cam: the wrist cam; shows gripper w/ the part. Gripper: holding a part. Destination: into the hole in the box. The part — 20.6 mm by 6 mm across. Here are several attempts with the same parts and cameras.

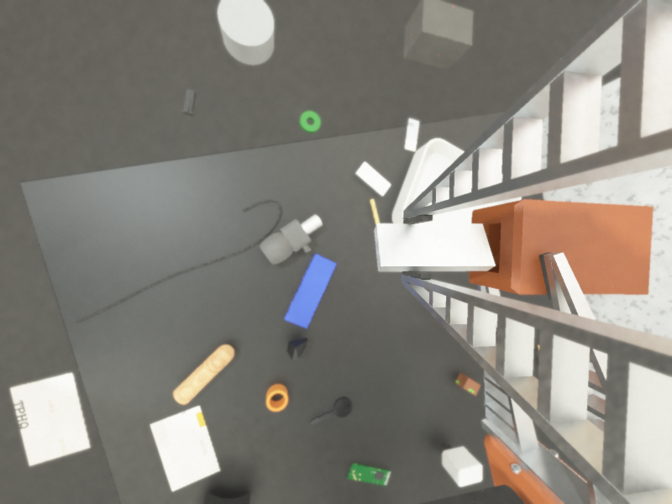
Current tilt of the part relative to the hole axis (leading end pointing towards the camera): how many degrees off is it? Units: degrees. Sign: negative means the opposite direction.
4.8

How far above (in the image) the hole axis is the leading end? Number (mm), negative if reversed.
0.3

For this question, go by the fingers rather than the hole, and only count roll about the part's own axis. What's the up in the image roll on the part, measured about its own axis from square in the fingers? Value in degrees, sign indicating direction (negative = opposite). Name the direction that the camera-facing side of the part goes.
26.7

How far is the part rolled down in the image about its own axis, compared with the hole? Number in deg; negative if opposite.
-26.8
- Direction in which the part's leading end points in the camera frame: [1.00, 0.00, 0.04]
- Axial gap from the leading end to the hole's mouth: 4.1 mm

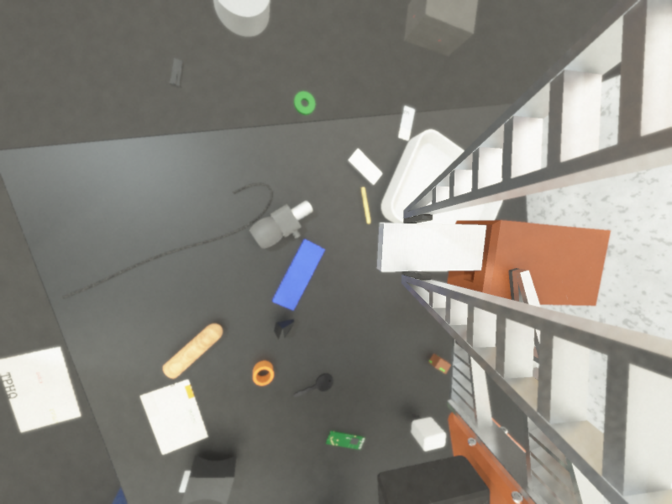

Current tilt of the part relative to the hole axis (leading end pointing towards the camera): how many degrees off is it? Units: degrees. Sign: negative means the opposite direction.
-0.5

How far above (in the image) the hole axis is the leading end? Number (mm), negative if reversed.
6.1

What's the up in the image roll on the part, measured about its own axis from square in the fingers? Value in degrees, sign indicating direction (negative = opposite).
-7.0

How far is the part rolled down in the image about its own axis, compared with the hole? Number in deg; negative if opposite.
1.4
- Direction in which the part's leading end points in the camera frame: [0.98, 0.00, 0.19]
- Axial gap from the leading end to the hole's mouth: 2.0 mm
